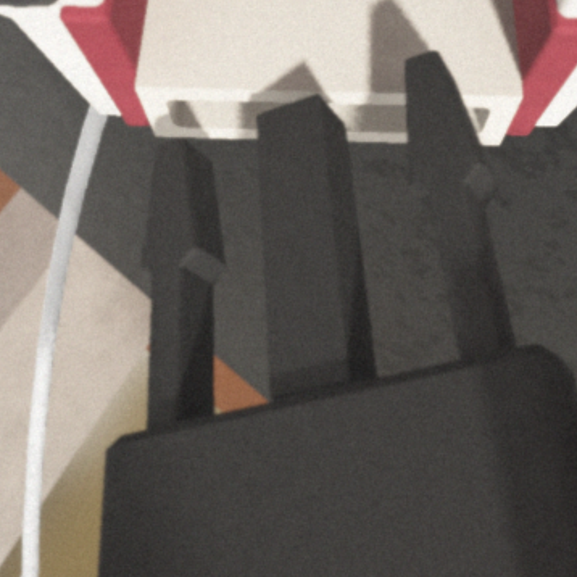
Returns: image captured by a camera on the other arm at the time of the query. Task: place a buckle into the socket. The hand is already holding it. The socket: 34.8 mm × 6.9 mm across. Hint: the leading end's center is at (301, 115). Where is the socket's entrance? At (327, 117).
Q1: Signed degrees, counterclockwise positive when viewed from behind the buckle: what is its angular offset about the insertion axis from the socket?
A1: +25
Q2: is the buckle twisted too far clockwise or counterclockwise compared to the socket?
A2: counterclockwise
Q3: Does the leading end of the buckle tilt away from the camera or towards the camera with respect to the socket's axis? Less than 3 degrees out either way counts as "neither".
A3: away
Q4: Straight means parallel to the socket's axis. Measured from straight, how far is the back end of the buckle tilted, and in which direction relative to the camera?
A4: 8°, toward the camera
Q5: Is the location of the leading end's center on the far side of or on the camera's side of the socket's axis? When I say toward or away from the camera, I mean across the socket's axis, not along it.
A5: camera's side
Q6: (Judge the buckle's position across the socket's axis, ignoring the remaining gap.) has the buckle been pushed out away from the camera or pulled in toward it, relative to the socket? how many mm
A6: pulled in toward the camera, 7.0 mm
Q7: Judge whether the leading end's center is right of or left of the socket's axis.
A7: left
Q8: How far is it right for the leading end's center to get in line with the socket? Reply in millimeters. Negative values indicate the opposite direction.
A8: +2.8
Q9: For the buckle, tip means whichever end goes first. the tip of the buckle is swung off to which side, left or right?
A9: left
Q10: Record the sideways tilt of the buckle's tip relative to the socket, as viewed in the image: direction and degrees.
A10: Left, 6°
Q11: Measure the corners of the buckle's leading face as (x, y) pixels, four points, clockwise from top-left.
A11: (153, 146), (436, 48), (457, 83), (187, 172)
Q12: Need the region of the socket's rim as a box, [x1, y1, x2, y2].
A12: [163, 99, 493, 135]
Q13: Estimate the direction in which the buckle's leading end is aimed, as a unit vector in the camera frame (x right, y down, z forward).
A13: [-0.09, -0.81, 0.58]
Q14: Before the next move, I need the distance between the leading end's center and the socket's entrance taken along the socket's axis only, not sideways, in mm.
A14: 3.3
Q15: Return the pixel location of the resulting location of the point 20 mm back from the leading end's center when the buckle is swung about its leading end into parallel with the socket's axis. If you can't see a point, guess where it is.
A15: (292, 318)
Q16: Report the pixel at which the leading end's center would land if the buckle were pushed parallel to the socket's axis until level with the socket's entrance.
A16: (302, 86)
